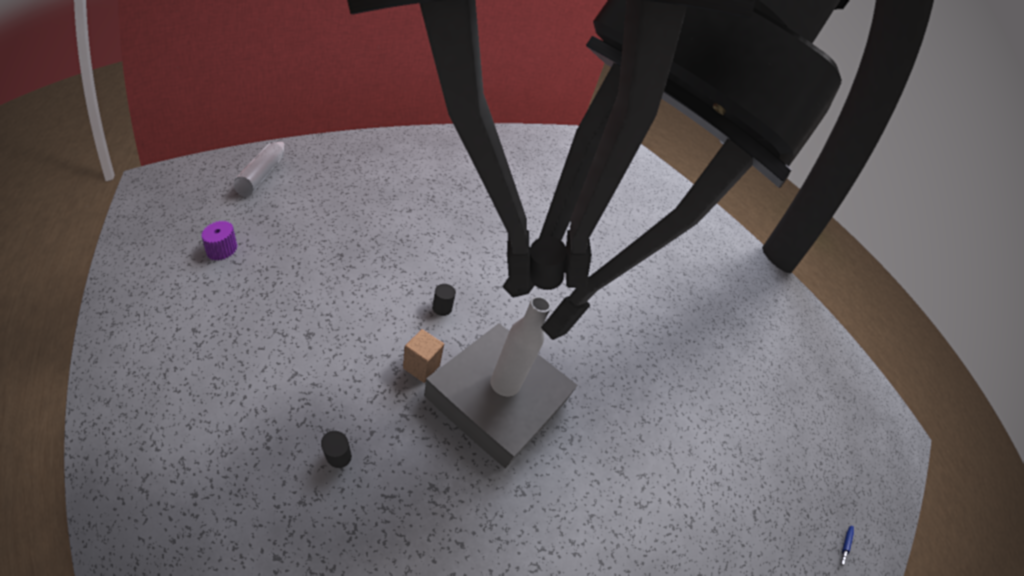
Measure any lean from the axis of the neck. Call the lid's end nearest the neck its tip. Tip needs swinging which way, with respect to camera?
Toward the camera.

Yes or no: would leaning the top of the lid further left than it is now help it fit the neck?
no

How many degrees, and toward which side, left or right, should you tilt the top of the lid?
11 degrees, right

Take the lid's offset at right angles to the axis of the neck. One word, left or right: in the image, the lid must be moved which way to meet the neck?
right

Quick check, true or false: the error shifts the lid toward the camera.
True
